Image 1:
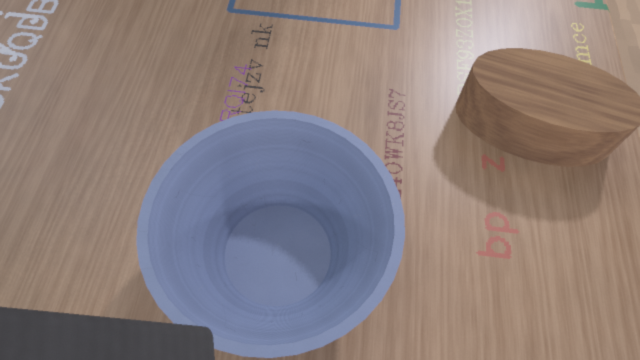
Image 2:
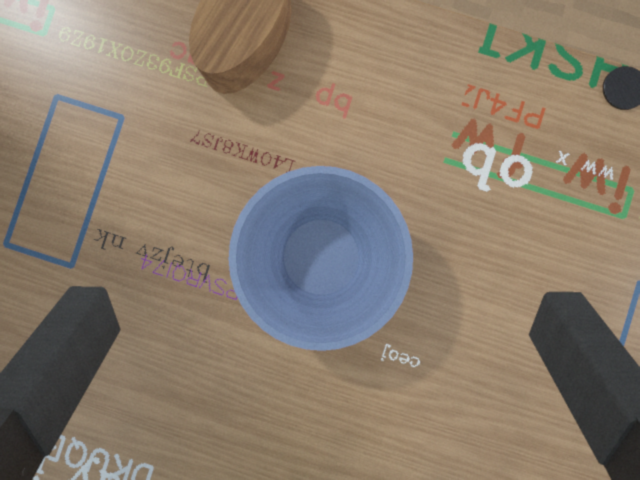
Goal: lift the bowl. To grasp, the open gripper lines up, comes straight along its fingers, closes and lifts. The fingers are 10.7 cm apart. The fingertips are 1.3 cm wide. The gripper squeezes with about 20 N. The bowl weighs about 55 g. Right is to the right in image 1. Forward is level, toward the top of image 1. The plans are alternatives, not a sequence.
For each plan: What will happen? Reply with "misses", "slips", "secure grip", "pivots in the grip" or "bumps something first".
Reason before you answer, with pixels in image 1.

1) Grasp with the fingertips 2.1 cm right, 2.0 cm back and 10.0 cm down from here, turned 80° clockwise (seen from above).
Open fingertips: (126, 355) and (443, 239)
Their height above the table: 3.2 cm
Way in: clear.
The fingers overlap it by 1.1 cm from their tips.
Width at the pads: 8.2 cm
Once gripped, the pads press on it about 25° from head-on.
Weight: about 55 g
Center of mass: (275, 240)
The pads can hold that.
Answer: secure grip

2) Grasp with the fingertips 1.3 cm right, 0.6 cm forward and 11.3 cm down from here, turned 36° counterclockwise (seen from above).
Open fingertips: (185, 149) and (388, 339)
Their height above the table: 1.9 cm
Way in: clear.
The fingers overlap it by 2.7 cm from their tips.
Width at the pads: 8.7 cm
Once gripped, the pads press on it about 10° from head-on.
Weight: about 55 g
Center of mass: (275, 240)
The pads can hold that.
Answer: secure grip
